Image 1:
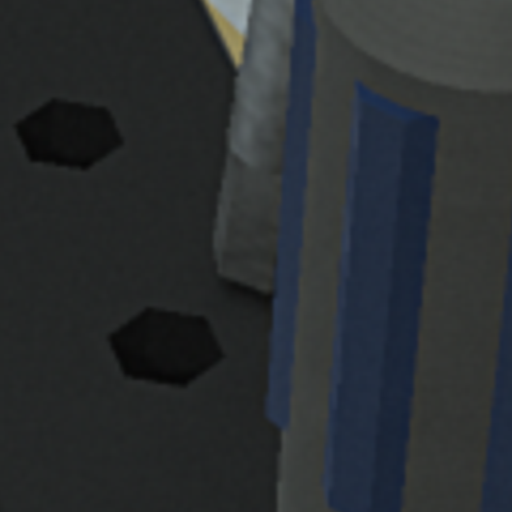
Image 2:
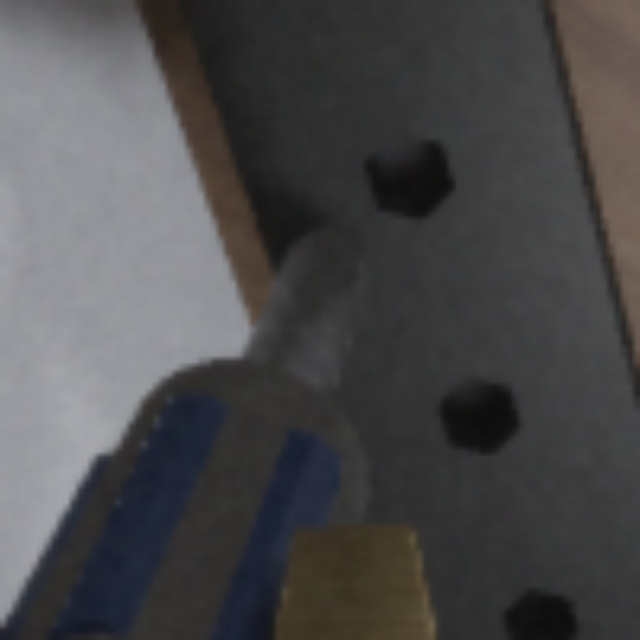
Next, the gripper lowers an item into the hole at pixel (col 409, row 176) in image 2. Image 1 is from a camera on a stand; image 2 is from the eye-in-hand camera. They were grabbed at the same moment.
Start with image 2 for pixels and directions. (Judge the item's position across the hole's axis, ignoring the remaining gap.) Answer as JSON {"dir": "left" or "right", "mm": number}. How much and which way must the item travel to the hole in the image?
{"dir": "right", "mm": 5.2}

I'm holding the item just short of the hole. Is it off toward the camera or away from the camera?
It's off away from the camera.

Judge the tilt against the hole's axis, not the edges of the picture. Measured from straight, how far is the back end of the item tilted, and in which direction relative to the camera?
5°, away from the camera

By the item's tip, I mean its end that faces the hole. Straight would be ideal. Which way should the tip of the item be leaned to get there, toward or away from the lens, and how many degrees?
Away from the lens, 5°

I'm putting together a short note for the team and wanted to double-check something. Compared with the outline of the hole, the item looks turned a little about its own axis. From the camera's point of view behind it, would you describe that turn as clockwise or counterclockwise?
Clockwise

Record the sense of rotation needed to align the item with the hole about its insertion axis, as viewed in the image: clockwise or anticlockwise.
anticlockwise

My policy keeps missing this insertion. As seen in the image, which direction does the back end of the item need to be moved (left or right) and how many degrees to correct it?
Right, 5 degrees

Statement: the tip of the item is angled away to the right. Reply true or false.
true
